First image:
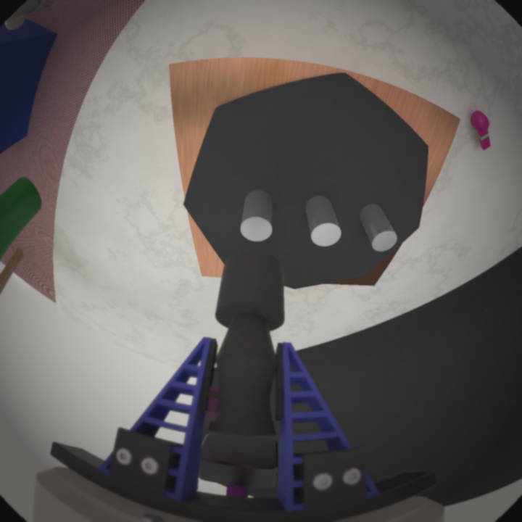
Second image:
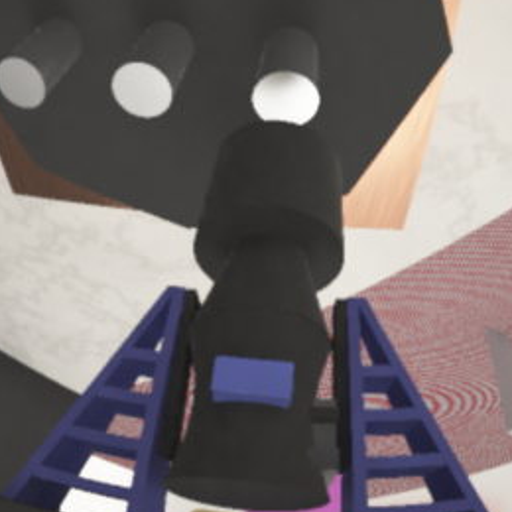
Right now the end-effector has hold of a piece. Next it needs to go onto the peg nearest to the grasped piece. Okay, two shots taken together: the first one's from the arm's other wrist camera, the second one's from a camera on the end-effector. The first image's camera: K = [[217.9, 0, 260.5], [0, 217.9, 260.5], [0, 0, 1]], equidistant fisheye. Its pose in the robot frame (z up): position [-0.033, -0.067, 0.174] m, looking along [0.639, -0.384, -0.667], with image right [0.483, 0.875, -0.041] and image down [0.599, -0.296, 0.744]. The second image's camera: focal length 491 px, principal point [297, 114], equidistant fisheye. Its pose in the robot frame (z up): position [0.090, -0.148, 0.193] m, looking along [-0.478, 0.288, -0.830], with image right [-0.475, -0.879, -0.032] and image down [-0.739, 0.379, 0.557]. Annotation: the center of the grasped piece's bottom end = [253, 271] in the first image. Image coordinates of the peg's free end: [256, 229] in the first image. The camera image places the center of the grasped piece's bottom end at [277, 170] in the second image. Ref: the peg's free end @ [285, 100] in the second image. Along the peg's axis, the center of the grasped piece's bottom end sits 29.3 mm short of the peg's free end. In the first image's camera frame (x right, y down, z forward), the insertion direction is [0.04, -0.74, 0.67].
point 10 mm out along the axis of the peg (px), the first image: [255, 242]
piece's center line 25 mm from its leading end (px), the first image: [249, 320]
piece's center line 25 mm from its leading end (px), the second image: [268, 260]
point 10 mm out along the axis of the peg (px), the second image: [283, 121]
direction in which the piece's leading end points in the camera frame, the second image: [0.03, -0.55, 0.83]
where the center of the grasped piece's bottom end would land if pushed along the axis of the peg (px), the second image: [284, 99]
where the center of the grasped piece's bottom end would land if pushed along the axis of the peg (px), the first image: [256, 230]
